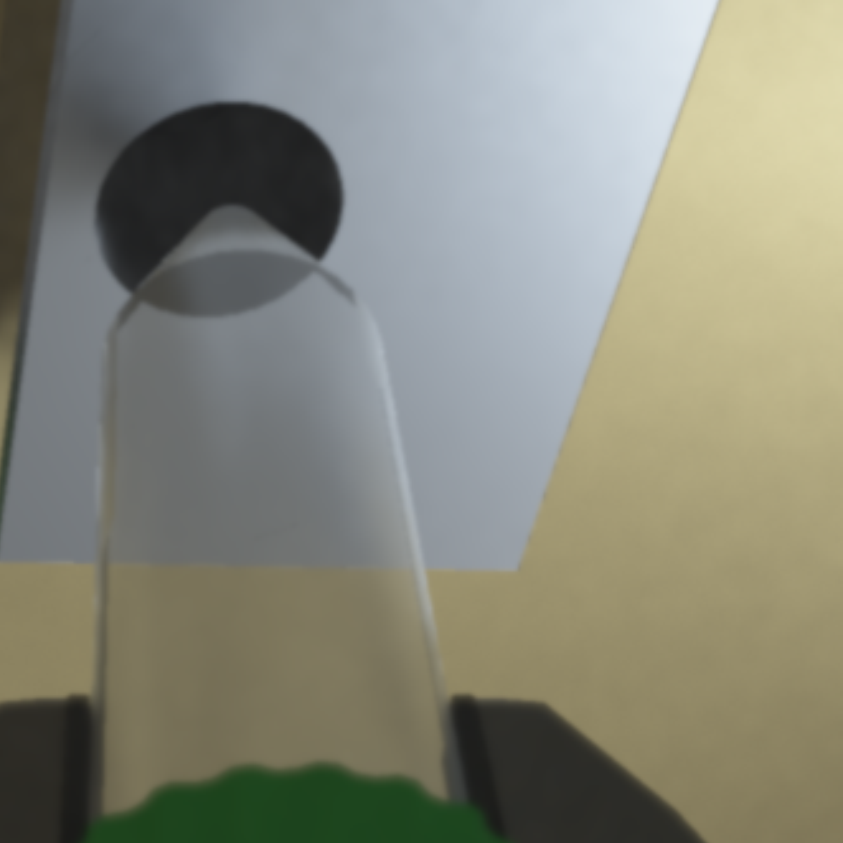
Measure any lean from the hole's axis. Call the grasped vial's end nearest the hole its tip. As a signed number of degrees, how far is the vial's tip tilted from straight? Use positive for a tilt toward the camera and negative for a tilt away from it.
-2.4°
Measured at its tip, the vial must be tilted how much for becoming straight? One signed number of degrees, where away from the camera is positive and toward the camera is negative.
-2.4°
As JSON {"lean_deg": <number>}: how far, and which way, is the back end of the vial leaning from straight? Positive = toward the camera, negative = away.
{"lean_deg": 2.4}
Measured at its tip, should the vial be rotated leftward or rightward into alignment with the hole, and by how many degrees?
Leftward, 7.5°
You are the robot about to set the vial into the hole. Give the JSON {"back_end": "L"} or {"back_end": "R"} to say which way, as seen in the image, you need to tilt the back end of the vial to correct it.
{"back_end": "R"}
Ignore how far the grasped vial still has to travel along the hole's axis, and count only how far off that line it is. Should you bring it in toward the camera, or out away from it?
Out away from it
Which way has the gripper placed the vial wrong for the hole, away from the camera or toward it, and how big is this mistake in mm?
Toward the camera, 2.5 mm.
